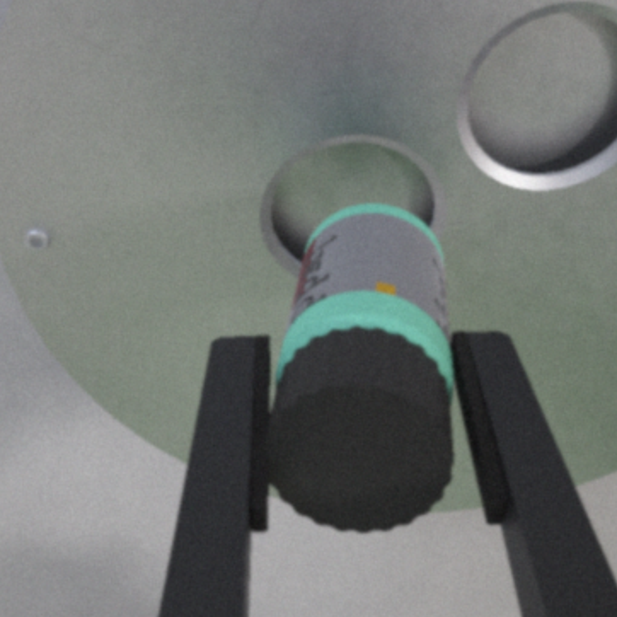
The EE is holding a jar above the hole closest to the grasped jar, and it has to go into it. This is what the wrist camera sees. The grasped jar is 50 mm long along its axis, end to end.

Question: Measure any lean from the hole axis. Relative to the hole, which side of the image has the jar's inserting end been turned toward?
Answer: Right
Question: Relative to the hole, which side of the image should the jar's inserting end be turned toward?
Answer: Left
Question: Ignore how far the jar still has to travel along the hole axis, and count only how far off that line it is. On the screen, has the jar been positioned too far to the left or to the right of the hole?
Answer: It has been positioned too far to the right.
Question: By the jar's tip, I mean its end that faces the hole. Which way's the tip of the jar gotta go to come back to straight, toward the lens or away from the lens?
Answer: Toward
